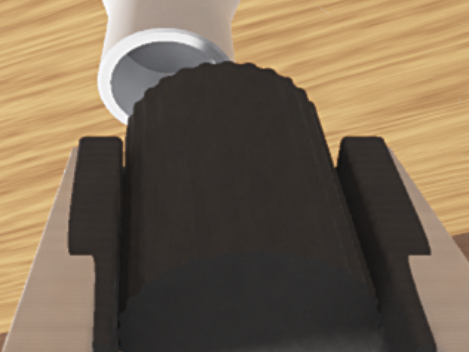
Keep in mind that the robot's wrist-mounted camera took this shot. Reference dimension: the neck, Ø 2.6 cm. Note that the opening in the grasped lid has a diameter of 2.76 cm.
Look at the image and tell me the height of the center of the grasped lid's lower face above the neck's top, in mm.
11 mm
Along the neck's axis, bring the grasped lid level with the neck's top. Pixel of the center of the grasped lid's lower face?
(218, 86)
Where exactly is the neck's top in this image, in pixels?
(167, 86)
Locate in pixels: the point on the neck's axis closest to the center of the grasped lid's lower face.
(165, 135)
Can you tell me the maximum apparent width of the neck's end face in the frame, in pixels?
134 px
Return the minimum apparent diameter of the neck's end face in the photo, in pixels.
103 px
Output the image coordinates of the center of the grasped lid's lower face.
(222, 135)
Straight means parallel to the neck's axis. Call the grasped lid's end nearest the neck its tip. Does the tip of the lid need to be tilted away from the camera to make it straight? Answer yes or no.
yes
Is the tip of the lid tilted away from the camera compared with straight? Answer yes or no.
no
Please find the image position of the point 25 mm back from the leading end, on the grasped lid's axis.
(243, 294)
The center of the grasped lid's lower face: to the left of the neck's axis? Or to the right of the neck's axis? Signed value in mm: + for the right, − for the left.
9
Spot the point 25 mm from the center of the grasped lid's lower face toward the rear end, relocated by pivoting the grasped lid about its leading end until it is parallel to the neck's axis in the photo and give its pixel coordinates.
(233, 290)
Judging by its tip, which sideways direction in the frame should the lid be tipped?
Right
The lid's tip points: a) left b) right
a
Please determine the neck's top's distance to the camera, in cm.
11.6 cm
